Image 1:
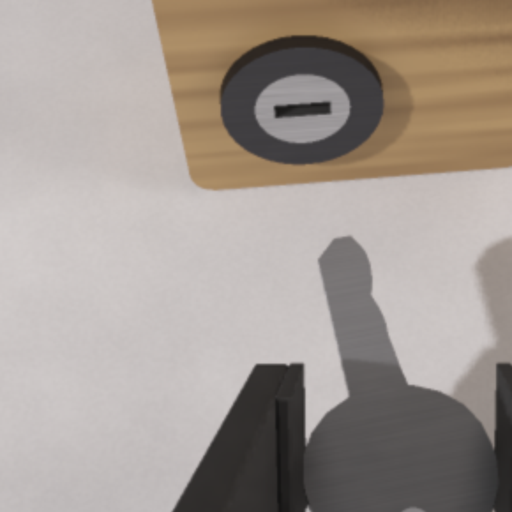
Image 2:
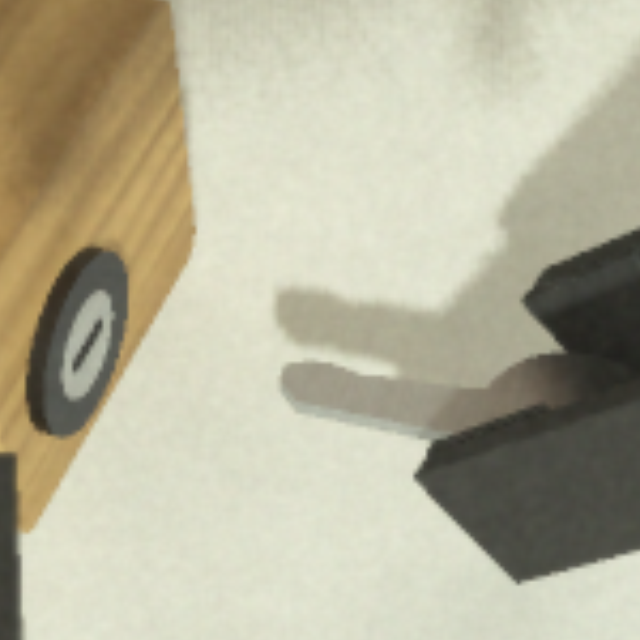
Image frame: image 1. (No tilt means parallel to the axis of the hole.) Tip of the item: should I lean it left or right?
Right.
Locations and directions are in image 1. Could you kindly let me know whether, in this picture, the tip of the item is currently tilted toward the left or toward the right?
The tip is tilted toward the left.
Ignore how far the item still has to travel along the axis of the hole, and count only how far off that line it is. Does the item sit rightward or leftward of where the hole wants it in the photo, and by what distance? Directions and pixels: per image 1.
Rightward, 4 mm
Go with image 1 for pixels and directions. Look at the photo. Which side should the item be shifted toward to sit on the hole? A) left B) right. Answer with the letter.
A
